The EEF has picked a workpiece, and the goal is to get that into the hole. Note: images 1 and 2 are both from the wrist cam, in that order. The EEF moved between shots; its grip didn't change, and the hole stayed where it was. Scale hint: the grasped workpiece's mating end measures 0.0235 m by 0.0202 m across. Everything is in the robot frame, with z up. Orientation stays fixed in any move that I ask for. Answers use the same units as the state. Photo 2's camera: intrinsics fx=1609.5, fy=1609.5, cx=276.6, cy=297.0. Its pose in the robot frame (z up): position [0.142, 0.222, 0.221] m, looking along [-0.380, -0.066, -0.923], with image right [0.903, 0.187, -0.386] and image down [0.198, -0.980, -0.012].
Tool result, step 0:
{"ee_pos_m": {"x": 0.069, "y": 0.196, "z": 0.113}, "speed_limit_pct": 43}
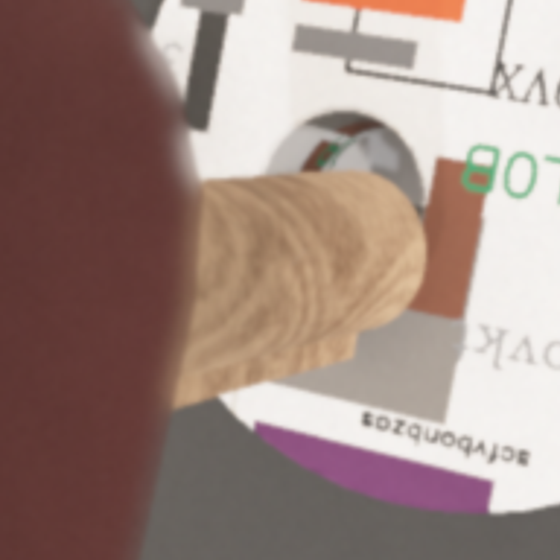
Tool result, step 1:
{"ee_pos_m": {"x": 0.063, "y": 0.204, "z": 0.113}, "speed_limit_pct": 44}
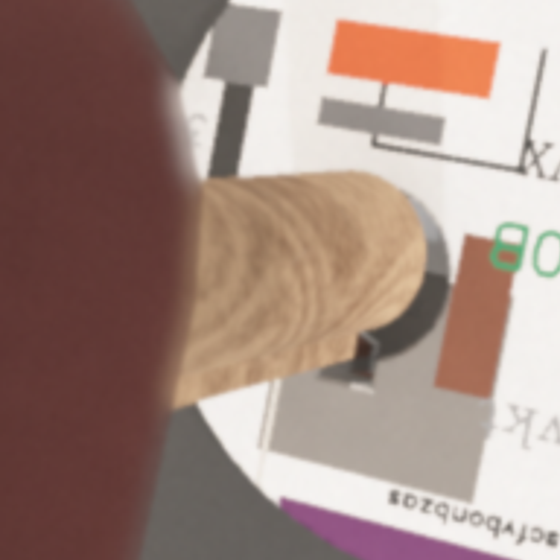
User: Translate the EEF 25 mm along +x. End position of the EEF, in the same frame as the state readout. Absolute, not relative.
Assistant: {"x": 0.088, "y": 0.204, "z": 0.113}
